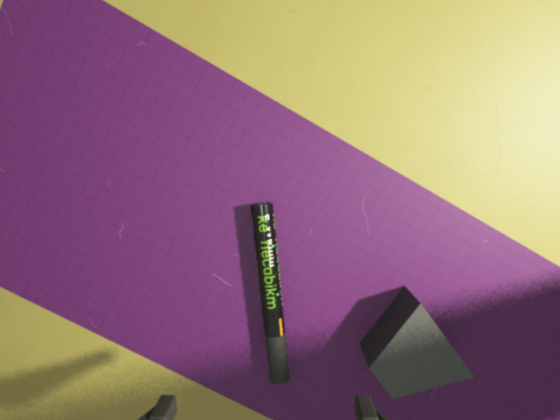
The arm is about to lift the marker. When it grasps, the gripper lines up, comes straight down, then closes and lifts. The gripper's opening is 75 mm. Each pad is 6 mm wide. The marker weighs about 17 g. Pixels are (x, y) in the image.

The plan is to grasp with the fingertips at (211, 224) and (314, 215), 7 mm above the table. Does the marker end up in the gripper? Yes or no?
Yes
